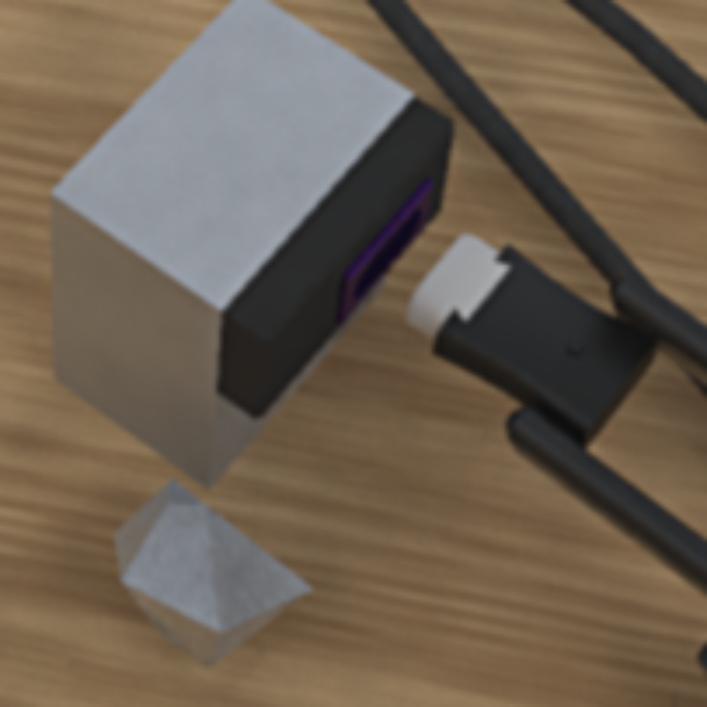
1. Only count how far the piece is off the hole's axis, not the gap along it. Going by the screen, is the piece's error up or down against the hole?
The error is up on the screen.
